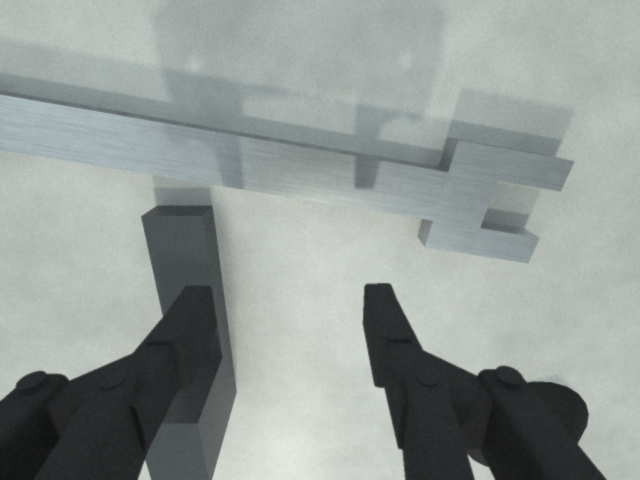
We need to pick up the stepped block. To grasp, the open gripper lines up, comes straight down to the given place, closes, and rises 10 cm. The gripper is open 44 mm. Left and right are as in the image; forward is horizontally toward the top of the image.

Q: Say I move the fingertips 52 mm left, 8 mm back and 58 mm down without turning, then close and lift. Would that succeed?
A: Yes.

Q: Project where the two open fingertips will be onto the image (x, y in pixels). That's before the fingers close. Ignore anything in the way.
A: (139, 249) and (234, 248)

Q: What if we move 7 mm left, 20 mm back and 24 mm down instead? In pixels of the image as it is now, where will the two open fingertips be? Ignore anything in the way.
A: (221, 314) and (335, 313)

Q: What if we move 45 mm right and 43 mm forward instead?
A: (373, 161) and (551, 158)

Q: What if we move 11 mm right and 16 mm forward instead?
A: (247, 257) and (405, 255)
